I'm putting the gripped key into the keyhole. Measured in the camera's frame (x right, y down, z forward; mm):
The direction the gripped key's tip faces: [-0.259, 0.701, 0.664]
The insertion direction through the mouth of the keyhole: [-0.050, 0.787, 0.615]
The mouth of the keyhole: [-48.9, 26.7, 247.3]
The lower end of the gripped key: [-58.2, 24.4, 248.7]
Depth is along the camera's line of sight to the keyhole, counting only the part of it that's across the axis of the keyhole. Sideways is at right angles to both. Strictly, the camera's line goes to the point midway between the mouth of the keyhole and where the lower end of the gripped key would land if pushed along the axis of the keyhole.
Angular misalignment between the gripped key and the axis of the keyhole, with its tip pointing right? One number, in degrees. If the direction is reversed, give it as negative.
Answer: -11
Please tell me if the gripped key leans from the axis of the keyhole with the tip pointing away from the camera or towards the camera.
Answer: Away
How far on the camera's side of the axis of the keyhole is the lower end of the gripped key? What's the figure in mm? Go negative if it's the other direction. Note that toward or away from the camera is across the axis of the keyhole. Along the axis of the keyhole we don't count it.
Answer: -4.8
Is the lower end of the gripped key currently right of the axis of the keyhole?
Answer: No
